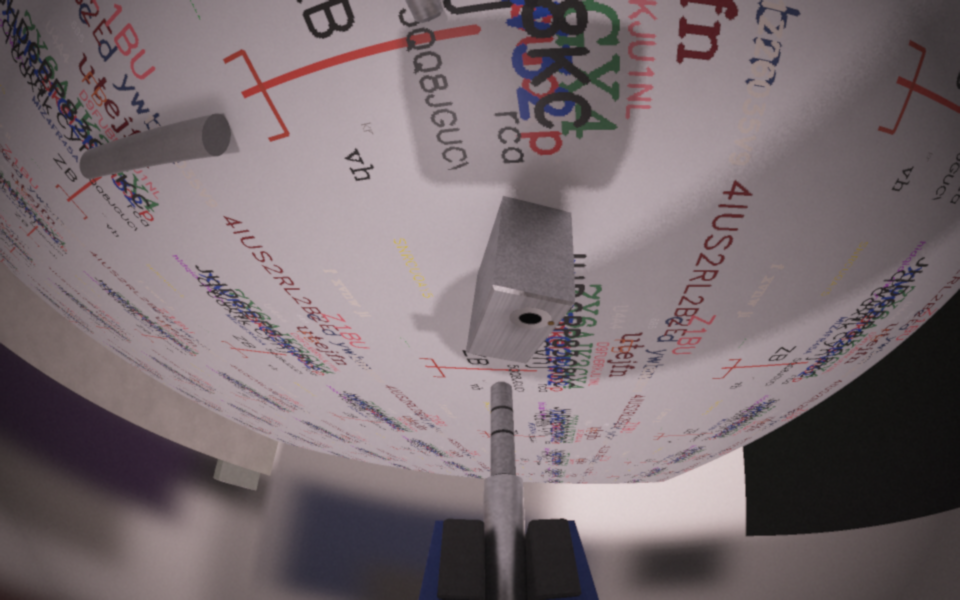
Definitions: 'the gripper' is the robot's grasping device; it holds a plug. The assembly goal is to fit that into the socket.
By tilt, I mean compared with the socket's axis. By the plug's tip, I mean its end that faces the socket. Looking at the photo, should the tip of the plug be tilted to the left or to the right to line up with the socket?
To the right.
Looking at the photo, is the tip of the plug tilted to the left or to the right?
To the left.
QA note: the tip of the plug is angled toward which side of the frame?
Left
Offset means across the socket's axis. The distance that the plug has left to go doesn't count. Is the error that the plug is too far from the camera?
Yes
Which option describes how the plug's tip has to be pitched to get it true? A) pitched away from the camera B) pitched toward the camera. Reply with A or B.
B
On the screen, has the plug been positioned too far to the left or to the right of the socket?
It has been positioned too far to the left.
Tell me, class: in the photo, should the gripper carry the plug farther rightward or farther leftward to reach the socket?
It should carry it farther rightward.
